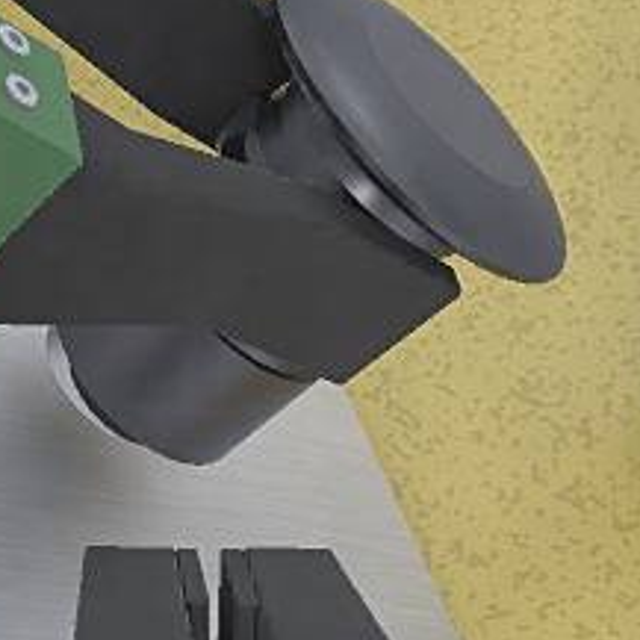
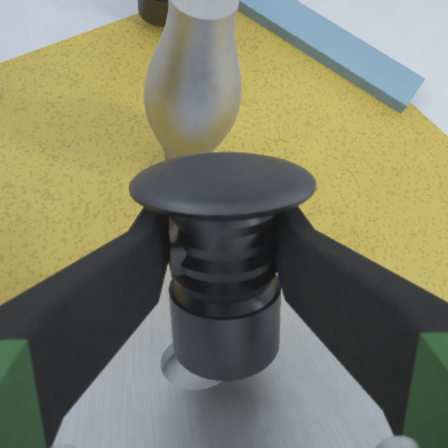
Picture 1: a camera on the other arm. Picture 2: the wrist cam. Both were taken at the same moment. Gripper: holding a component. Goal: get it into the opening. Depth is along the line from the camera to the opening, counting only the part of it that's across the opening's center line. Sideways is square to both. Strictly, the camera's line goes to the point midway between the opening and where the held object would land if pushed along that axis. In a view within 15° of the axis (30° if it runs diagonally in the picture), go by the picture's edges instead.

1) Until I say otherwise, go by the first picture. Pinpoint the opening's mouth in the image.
[110, 377]
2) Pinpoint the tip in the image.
[120, 391]
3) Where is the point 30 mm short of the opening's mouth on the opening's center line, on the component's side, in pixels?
[224, 273]
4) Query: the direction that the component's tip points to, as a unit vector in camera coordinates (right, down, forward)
[-0.62, 0.57, 0.54]
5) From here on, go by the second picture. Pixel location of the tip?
[226, 354]
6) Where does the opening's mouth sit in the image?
[197, 359]
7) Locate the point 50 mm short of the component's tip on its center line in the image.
[223, 230]
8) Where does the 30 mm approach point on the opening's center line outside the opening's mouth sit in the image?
[195, 293]
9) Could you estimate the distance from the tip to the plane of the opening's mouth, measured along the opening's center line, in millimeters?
7.3 mm
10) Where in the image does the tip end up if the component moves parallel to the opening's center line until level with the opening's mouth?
[226, 370]
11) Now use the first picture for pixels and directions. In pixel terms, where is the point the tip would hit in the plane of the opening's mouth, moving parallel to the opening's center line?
[93, 415]
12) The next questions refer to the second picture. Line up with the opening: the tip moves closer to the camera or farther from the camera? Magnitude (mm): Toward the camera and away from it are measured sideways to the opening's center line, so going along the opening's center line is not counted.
Farther, 6.1 mm
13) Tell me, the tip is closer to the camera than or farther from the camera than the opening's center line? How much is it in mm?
Closer, 6.1 mm
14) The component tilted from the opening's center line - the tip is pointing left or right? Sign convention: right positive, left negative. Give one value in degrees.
1
